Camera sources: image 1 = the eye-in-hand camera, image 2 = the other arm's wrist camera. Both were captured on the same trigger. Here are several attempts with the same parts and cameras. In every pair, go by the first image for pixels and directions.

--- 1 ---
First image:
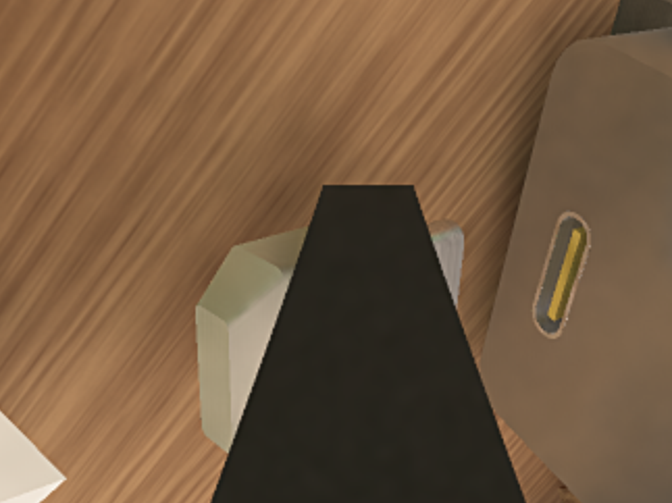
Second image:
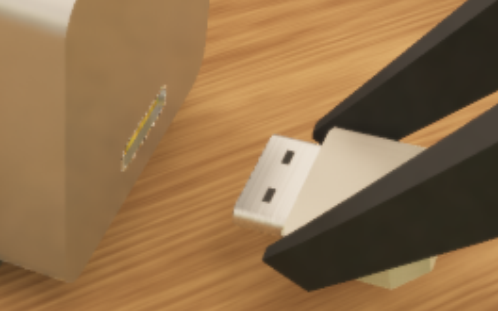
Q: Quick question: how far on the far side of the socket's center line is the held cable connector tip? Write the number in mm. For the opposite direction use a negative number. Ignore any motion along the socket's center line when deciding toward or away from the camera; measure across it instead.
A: -6.0

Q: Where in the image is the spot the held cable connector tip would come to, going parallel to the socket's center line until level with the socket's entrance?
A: (578, 250)

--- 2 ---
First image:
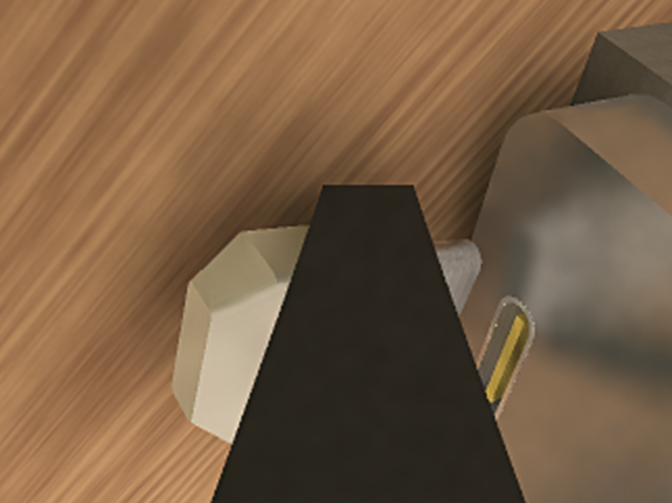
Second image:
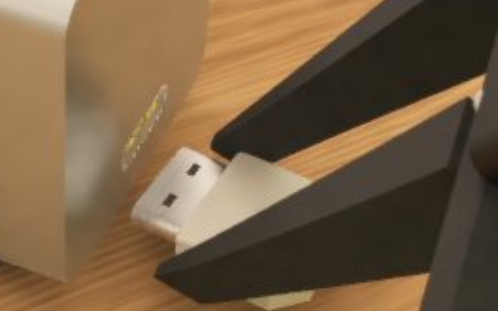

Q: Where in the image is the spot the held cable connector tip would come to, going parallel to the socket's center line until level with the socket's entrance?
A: (482, 295)
